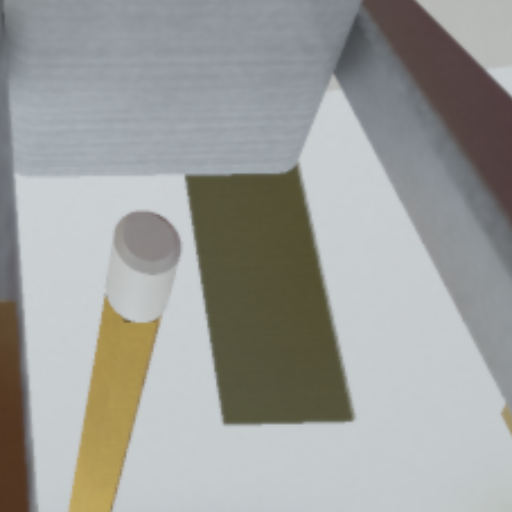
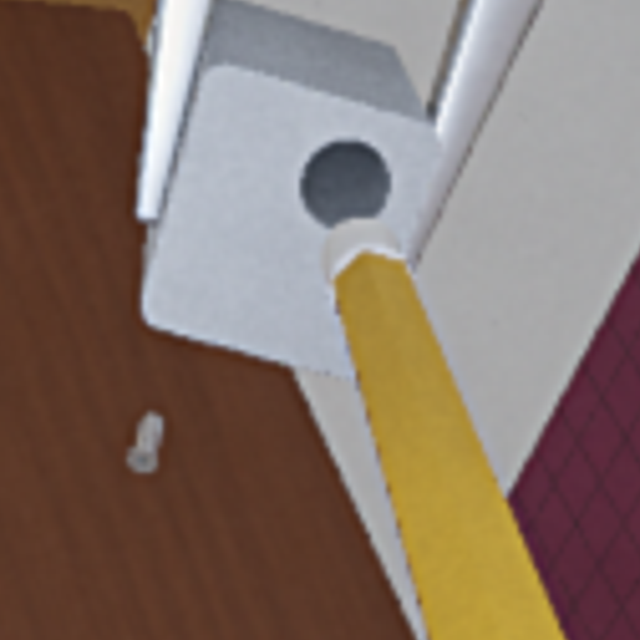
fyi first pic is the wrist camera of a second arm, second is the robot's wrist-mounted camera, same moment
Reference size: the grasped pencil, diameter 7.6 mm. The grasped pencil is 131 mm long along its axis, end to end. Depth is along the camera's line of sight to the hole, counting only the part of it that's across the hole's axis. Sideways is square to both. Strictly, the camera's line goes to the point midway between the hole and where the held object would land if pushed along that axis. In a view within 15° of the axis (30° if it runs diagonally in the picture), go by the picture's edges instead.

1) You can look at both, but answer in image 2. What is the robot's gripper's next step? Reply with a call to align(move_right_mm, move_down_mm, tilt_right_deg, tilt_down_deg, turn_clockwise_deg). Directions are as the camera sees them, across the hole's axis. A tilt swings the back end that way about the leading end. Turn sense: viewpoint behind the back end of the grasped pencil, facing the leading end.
align(0.4, -0.2, 0, 2, 0)

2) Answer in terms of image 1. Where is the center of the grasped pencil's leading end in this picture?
(148, 237)

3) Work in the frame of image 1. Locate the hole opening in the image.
(186, 93)

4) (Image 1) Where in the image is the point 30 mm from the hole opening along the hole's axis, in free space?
(149, 251)

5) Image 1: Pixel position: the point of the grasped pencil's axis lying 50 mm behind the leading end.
(109, 418)

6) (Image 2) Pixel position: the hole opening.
(345, 185)

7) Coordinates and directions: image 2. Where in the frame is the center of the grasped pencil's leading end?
(360, 256)

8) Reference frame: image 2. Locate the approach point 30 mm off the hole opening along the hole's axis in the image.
(366, 261)

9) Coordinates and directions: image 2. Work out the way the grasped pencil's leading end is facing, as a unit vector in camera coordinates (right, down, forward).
[-0.01, -0.46, 0.89]

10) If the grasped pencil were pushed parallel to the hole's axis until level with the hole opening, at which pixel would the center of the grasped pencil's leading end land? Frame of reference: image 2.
(341, 187)

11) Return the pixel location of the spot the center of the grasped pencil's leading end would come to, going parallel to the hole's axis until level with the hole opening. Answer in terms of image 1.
(182, 90)
